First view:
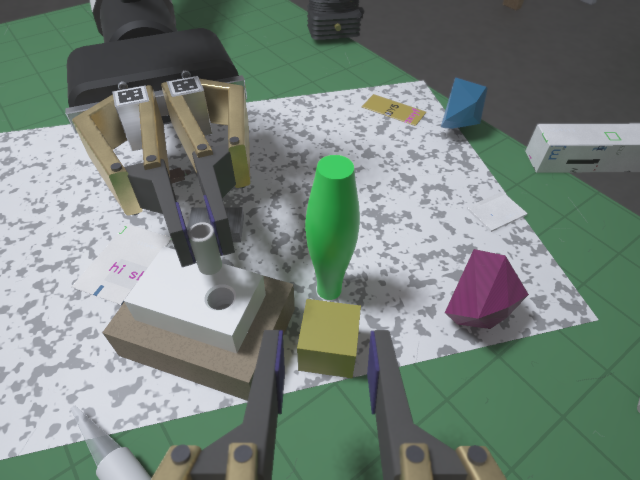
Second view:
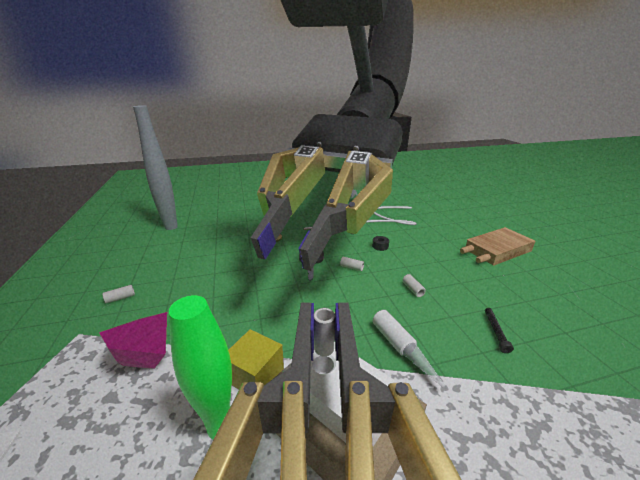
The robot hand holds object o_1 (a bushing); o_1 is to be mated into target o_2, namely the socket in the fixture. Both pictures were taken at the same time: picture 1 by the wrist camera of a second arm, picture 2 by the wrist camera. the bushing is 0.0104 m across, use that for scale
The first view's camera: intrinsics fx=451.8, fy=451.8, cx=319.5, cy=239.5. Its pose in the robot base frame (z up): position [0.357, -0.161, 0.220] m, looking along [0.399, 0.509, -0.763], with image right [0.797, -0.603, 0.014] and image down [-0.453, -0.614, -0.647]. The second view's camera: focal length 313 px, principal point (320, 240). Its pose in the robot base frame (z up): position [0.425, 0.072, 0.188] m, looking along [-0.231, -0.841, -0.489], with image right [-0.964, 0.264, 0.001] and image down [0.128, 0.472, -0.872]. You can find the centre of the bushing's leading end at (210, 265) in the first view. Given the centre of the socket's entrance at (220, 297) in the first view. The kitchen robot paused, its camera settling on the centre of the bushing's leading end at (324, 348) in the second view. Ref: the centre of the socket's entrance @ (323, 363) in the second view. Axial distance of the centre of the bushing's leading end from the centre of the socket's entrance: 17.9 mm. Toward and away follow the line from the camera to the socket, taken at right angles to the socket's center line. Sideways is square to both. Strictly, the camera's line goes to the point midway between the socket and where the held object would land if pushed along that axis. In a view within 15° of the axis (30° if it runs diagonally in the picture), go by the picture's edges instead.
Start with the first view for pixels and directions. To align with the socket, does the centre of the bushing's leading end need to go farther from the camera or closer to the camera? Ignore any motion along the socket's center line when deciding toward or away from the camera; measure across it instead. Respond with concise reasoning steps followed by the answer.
The first view: lower end at (210, 265), socket at (220, 297)
The second view: lower end at (324, 348), socket at (323, 363)
Let g be the gap along the axis, d the offset away from the first view's camera, and s the offset to the right in the first view
s ≈ -0.5 mm
In the first view it looks 14.6 mm out along the axis: 0.57 g + 0.82 d = 14.6
In the second view it looks 7.1 mm out along the axis: 0.63 g - 0.77 d = 7.1
Solving: g = 17.9 mm, d = 5.4 mm
Answer: closer
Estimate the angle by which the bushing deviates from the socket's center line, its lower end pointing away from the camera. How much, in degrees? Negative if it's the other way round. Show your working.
Lower end at (210, 265)
20 mm back along its center line: (201, 235)
If it were straight, that would be at (201, 235)
The difference has a component of 0.0 px farther from the camera
At about 1.81 px/mm, that's 0.0 / 1.81 = 0.0 mm
Its rear end leans asin(0.0 / 20) = 0° that way
Answer: 0
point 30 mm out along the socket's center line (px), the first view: (209, 257)
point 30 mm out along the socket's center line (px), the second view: (323, 323)
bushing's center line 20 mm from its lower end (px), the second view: (324, 319)
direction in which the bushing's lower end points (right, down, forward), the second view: [0.00, 0.87, 0.49]
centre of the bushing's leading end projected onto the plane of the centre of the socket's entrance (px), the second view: (323, 371)
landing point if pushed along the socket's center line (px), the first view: (216, 288)
